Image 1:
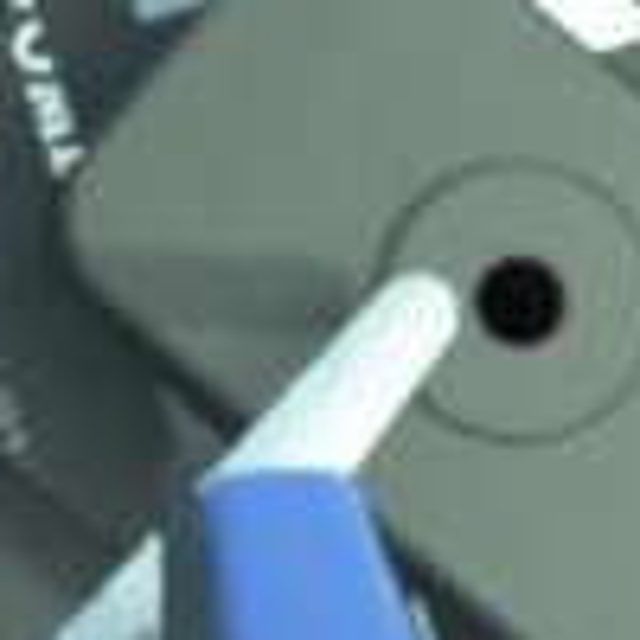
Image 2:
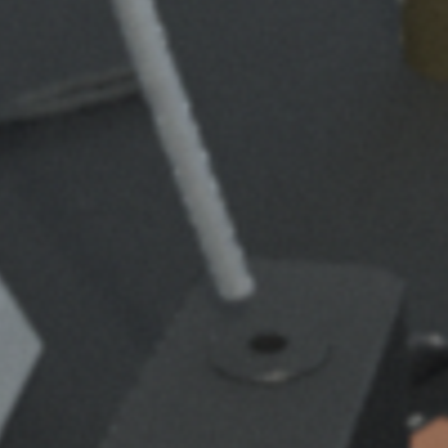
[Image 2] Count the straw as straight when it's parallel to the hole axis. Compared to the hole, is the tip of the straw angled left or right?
Right.
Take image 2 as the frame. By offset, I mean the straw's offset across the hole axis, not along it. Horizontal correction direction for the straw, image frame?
right
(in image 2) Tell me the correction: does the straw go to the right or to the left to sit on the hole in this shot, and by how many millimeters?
To the right, 3.3 millimeters
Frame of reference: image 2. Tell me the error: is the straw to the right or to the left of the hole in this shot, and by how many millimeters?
To the left, 3.3 millimeters
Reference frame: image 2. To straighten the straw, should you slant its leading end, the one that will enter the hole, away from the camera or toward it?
away
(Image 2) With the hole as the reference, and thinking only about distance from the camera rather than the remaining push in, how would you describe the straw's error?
Further from the camera than the target
